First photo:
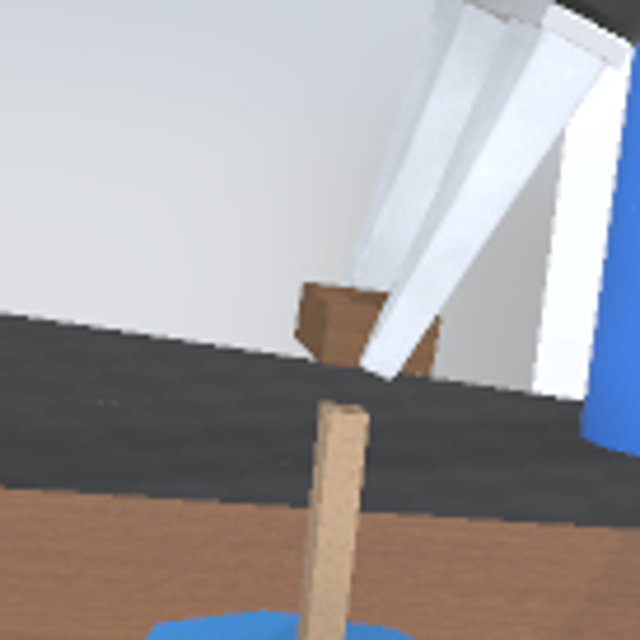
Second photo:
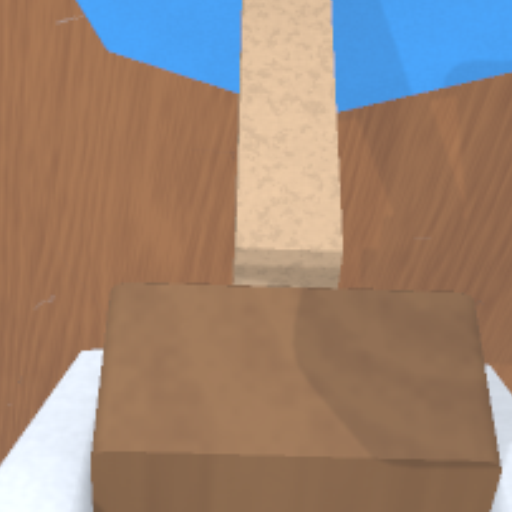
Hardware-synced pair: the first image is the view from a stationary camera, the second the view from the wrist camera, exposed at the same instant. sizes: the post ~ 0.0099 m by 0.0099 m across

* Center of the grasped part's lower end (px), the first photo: (361, 356)
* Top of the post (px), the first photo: (344, 408)
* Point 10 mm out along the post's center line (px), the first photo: (348, 369)
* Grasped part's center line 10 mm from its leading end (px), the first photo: (368, 317)
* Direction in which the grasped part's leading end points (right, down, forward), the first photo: [-0.18, 0.94, 0.29]
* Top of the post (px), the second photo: (286, 280)
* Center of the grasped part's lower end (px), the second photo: (283, 391)
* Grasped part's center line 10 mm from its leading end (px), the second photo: (285, 505)
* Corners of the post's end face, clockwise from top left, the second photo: (235, 247), (343, 251), (334, 312), (232, 308)
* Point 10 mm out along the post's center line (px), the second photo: (287, 377)
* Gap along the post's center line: 13 mm
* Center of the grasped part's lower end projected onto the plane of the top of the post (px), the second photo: (282, 260)
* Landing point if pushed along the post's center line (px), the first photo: (356, 408)
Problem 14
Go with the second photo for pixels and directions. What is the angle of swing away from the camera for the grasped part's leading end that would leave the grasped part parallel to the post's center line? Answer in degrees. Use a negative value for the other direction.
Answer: -3
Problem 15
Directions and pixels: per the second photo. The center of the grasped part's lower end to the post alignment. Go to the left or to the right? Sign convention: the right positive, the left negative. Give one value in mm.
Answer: 0
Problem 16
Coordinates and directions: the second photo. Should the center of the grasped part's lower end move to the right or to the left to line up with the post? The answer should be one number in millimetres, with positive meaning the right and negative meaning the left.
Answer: 0
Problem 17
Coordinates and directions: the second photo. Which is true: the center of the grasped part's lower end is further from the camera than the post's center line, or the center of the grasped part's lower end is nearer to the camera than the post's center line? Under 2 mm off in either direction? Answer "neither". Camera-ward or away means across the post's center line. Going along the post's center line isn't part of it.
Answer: Nearer
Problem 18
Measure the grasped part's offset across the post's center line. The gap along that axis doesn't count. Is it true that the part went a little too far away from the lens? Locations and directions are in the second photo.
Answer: No
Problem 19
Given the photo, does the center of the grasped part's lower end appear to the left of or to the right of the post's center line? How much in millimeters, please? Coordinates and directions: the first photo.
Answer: 3 mm right
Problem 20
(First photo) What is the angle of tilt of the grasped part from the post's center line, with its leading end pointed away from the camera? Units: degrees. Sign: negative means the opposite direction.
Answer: -1
